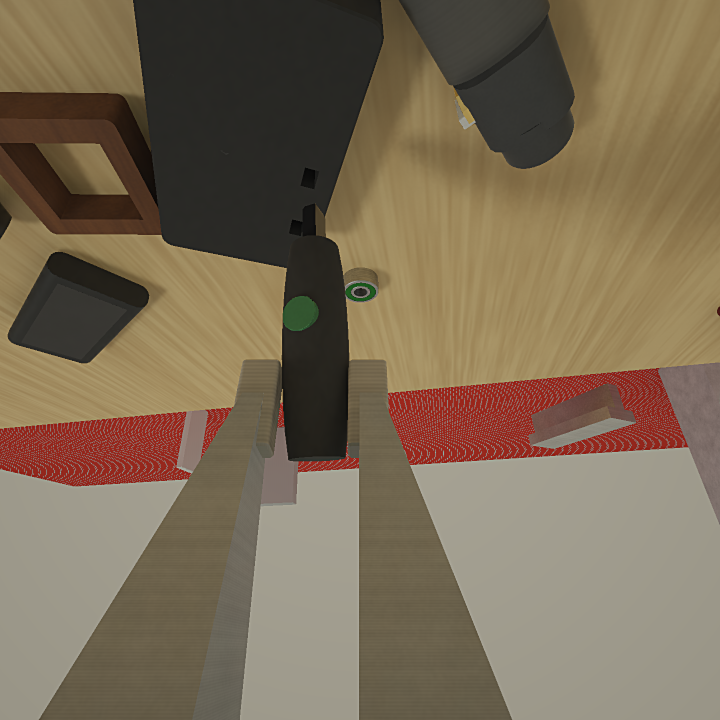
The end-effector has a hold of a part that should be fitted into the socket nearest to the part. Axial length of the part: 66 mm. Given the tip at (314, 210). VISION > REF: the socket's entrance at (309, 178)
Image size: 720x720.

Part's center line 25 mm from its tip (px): (315, 292)
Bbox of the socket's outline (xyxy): [300, 167, 319, 189]
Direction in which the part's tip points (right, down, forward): [-0.05, -0.95, 0.31]
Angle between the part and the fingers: 17.2°
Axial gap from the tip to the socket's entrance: 12.0 mm
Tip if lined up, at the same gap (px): (308, 208)
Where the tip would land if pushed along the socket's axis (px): (315, 180)
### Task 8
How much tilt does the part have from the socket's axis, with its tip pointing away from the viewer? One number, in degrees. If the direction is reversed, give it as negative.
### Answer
-9.3
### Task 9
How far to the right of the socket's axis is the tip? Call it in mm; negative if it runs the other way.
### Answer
1.6
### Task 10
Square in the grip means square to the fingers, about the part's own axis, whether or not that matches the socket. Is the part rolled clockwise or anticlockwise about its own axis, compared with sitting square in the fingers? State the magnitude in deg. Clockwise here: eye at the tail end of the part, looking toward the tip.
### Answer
Anticlockwise, 20.7°
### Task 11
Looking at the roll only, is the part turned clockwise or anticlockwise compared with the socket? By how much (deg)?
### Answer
Anticlockwise, 39.6°
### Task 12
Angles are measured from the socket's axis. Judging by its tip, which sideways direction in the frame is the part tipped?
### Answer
Left
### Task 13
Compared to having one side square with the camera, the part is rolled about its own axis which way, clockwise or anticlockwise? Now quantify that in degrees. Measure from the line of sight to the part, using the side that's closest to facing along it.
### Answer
Anticlockwise, 26.3°
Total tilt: 9.8°
